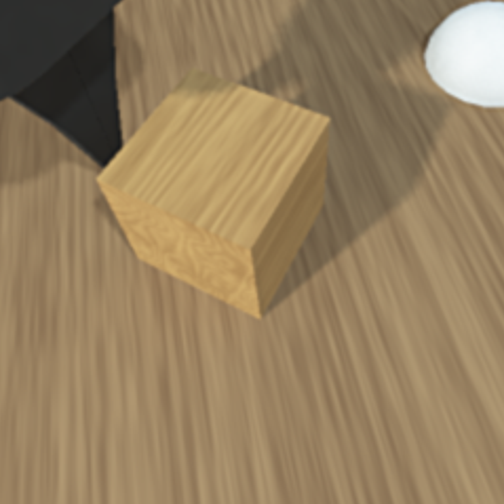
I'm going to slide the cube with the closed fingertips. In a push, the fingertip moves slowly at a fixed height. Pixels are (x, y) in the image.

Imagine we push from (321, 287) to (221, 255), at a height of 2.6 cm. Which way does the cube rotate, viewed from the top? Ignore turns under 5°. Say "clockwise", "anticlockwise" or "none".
clockwise
